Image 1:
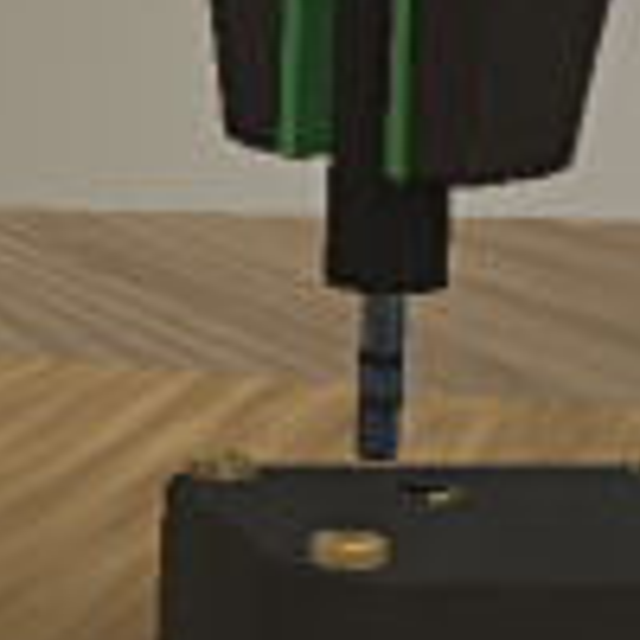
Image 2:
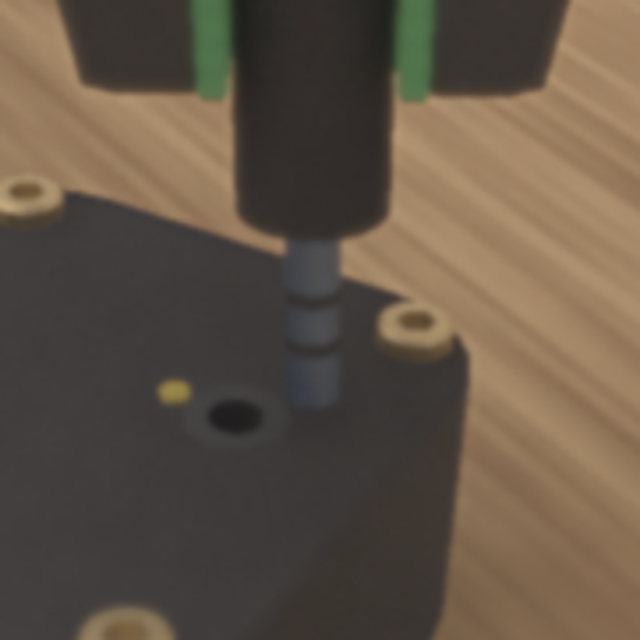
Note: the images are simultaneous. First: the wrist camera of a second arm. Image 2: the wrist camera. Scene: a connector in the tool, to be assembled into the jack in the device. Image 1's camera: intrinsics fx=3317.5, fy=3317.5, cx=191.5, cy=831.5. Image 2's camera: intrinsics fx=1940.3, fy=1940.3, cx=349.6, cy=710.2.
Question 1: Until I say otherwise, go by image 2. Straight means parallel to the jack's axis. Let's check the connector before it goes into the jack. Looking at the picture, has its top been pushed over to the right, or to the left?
Left
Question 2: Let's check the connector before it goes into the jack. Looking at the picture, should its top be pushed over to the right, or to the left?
Right
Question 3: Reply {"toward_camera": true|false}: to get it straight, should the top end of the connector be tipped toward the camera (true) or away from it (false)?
{"toward_camera": true}
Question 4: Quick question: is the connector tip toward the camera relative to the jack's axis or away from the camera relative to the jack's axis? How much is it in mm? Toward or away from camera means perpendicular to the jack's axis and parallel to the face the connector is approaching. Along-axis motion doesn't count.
0 mm
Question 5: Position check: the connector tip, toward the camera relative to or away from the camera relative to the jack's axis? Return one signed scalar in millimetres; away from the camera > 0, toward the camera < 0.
0
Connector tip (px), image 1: (376, 458)
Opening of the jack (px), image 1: (421, 489)
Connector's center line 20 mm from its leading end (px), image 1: (388, 205)
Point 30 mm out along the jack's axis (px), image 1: (449, 99)
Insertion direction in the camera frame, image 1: [-0.05, 0.96, 0.28]
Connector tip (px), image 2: (312, 401)
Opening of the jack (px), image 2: (235, 417)
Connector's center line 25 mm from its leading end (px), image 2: (313, 30)
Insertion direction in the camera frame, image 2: [-0.05, 0.71, 0.70]
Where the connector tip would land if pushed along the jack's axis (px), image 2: (311, 421)
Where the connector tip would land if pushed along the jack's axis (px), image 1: (375, 478)
